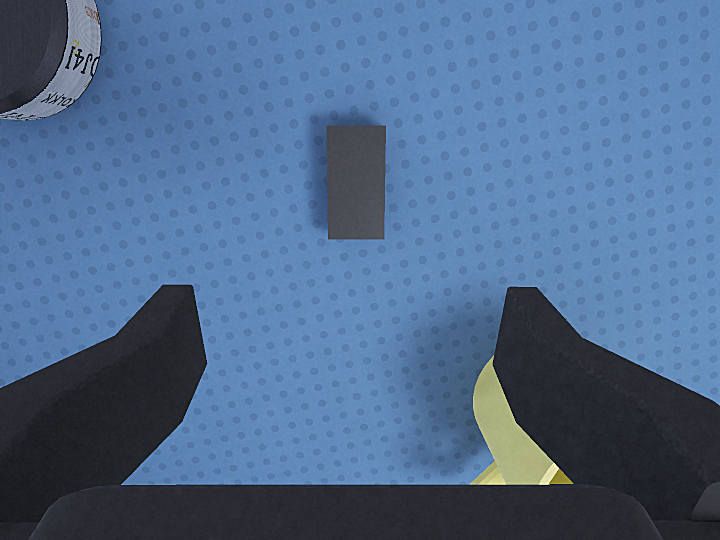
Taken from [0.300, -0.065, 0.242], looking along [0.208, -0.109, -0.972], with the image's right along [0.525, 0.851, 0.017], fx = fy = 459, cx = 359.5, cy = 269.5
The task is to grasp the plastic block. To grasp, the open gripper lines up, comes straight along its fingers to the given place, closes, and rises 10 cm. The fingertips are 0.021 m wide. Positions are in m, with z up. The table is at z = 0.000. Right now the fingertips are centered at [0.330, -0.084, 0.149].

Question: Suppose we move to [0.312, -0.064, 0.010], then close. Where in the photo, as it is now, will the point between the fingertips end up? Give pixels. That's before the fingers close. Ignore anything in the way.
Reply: [367, 179]

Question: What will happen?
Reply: It's held firmly, and lifts cleanly.
